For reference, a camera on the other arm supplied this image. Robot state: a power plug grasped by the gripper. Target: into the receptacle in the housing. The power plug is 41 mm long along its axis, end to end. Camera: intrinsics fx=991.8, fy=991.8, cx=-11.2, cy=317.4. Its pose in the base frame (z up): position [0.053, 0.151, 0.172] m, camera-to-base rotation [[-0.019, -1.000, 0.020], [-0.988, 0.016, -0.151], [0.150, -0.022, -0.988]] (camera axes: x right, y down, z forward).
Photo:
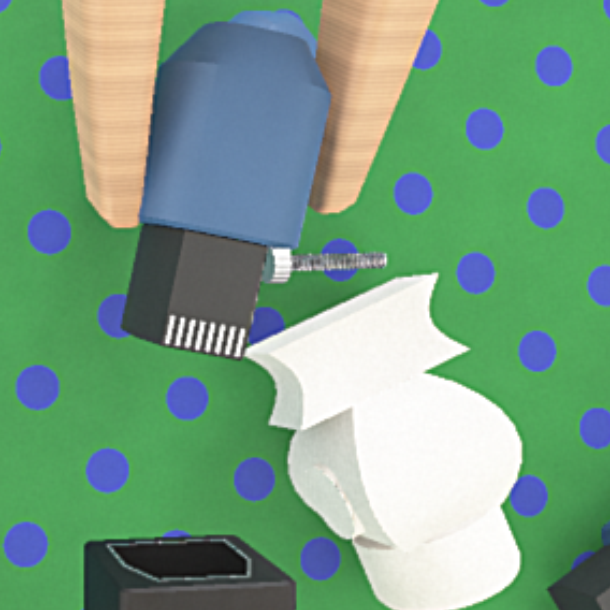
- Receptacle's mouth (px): (183, 559)
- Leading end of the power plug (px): (186, 346)
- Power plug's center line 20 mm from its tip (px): (218, 197)
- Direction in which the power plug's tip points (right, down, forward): [-0.19, 0.98, 0.09]
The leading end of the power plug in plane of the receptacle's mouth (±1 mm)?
No
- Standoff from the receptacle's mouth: 26.7 mm
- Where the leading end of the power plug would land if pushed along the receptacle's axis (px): (184, 543)
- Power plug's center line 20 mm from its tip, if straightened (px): (187, 194)
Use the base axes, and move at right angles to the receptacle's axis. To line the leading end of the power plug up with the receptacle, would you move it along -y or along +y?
+y
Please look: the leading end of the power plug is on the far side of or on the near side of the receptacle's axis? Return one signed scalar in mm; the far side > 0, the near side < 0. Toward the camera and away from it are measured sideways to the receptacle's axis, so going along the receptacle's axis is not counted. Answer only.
7.0
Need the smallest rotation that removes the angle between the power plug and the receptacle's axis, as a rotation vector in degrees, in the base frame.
[-1, 4, 11]
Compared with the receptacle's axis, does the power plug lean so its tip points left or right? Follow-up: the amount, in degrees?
12 degrees left
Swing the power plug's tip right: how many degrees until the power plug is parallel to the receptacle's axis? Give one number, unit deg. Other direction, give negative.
12
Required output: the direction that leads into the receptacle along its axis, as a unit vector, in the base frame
[-1.00, 0.00, -0.08]
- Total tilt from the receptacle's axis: 12 degrees
